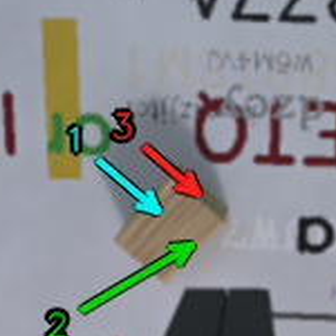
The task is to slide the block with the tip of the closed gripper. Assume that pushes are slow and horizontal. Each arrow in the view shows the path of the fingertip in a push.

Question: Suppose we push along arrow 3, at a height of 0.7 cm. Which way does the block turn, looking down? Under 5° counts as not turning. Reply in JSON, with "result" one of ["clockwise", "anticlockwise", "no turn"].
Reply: {"result": "clockwise"}
